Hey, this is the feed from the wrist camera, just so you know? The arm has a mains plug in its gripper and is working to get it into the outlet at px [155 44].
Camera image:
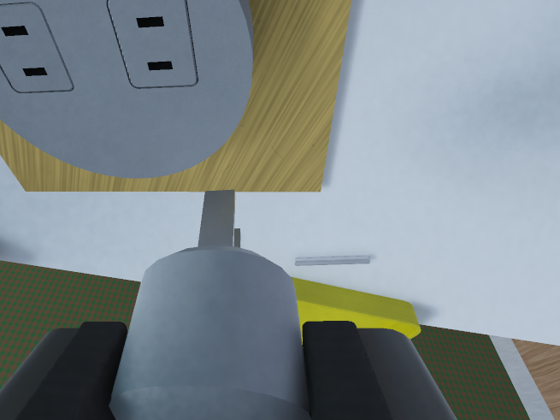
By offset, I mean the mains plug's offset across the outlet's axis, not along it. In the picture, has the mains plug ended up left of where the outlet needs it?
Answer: No
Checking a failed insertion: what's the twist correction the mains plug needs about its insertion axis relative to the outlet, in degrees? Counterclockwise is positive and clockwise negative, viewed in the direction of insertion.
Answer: -3°
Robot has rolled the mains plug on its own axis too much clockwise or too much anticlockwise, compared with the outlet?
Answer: anticlockwise
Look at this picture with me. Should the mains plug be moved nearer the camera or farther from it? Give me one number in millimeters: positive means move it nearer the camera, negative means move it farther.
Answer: +11.8 mm
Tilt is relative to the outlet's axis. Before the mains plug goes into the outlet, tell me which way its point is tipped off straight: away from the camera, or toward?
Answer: Away
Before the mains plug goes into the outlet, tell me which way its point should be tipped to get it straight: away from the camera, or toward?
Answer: Toward
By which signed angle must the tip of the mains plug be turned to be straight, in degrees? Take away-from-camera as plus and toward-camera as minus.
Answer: -2°
